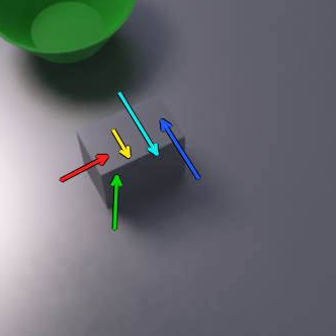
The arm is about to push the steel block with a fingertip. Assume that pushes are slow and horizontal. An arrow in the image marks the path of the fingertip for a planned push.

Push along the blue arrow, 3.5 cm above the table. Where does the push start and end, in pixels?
From (198, 177) to (162, 120)

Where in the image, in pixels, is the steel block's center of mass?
(132, 152)

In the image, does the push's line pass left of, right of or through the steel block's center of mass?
Right of it

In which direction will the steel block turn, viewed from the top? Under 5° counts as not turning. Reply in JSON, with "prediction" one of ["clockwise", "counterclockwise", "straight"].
{"prediction": "counterclockwise"}
